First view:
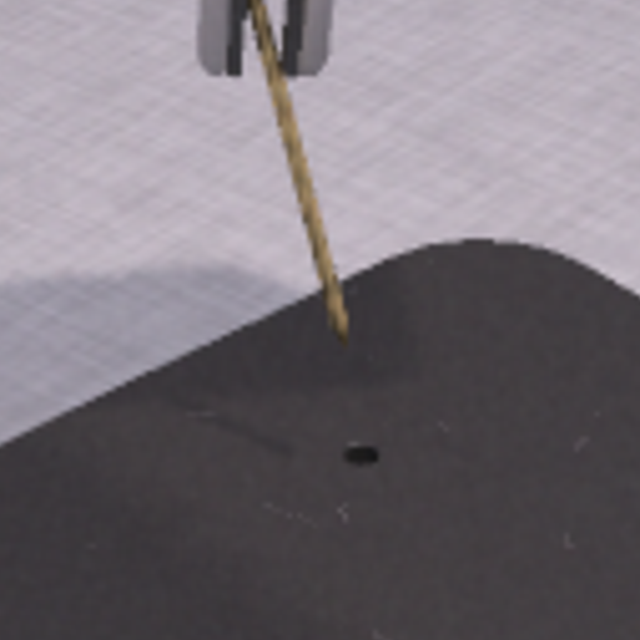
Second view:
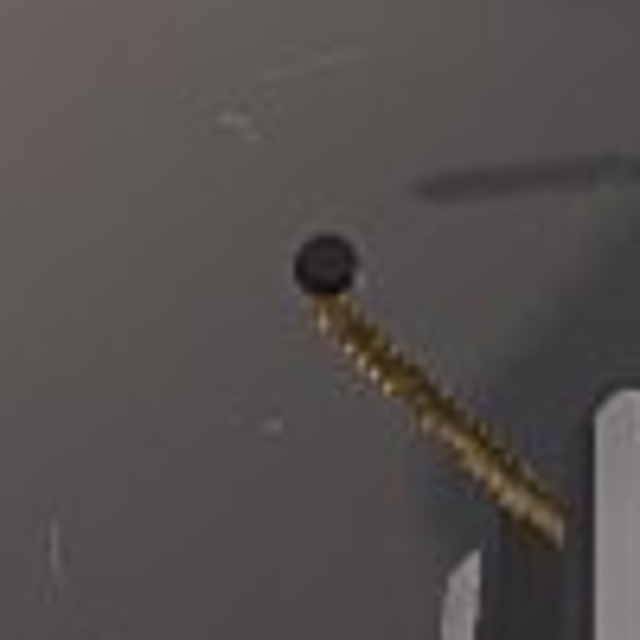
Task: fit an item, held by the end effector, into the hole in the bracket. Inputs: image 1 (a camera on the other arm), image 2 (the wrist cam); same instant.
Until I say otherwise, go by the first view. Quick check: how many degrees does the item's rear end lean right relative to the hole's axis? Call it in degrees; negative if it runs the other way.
-13
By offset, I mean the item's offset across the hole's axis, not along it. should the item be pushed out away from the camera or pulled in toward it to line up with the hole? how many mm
pushed out away from the camera, 3 mm
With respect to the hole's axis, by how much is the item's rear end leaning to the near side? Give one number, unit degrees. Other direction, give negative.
-17
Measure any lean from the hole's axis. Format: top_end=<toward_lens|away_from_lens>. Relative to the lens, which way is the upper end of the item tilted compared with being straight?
top_end=away_from_lens
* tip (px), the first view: x=346, y=348
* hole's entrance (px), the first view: x=361, y=454
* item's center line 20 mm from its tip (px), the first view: x=303, y=185
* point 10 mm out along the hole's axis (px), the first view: x=360, y=386
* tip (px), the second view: x=317, y=297
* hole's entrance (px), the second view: x=326, y=267
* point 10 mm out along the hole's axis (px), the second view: x=325, y=310
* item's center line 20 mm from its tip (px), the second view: x=439, y=414
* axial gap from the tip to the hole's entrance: 17 mm
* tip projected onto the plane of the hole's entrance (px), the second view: x=320, y=224
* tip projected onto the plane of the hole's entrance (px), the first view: x=348, y=467
